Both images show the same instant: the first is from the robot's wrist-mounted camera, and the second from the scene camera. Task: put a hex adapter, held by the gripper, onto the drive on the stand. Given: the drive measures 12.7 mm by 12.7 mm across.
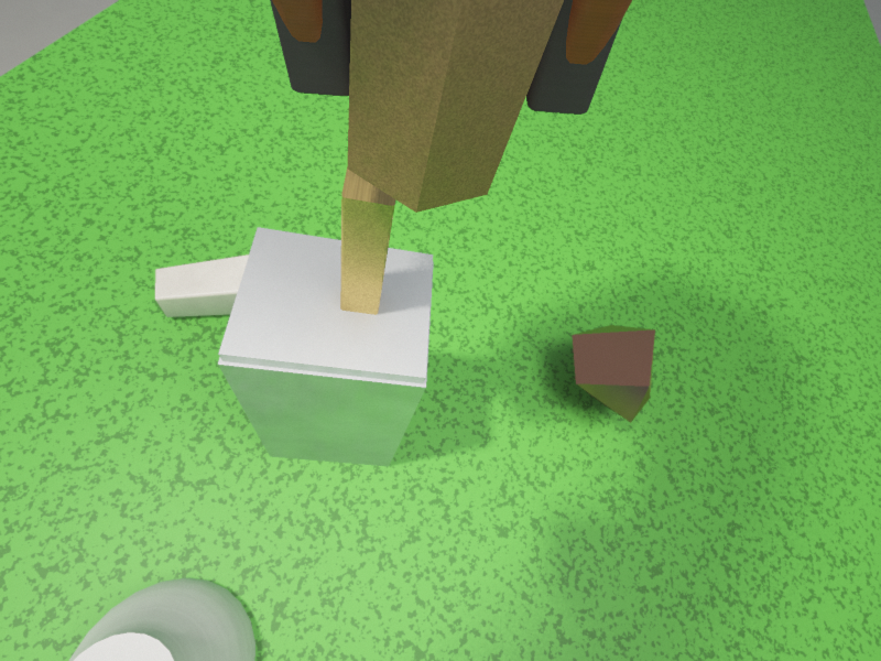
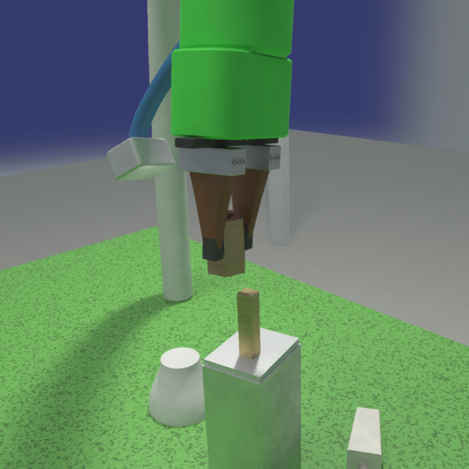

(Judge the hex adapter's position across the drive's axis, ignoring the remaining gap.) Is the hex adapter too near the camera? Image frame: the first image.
Yes
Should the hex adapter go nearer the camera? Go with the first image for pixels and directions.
No
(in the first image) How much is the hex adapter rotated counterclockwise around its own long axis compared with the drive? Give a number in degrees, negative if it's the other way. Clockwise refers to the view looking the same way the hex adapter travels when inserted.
0
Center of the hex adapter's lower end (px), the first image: [421, 155]
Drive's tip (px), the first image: [371, 182]
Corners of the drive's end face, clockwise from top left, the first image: [348, 159], [399, 169], [394, 206], [341, 197]
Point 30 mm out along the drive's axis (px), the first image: [381, 62]
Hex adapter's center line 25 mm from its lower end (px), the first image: [448, 20]
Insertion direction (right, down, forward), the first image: [-0.20, 0.47, 0.86]
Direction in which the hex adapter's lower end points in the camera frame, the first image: [-0.20, 0.47, 0.86]
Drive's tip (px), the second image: [247, 292]
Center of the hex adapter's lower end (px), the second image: [226, 269]
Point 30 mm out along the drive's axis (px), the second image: [246, 255]
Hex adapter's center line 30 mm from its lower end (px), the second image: [225, 230]
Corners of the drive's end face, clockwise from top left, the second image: [236, 293], [245, 287], [259, 290], [250, 297]
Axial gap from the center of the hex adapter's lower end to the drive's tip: 20.4 mm
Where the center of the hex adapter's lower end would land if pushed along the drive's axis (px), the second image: [228, 294]
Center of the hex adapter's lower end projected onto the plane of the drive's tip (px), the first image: [407, 224]
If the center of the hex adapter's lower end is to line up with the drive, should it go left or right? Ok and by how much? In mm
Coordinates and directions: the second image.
Right, 14.8 mm
